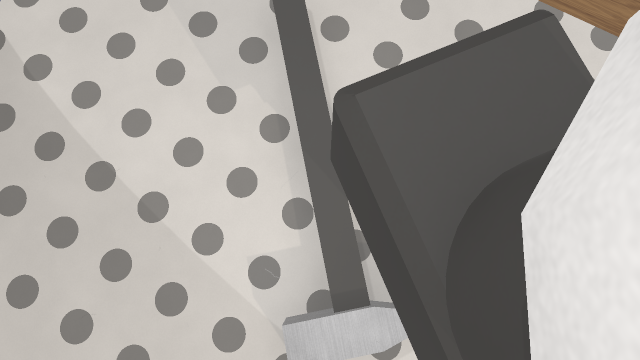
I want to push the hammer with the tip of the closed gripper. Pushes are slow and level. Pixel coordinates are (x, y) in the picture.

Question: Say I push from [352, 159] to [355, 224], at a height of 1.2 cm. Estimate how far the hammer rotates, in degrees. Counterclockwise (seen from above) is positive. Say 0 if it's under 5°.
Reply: 0
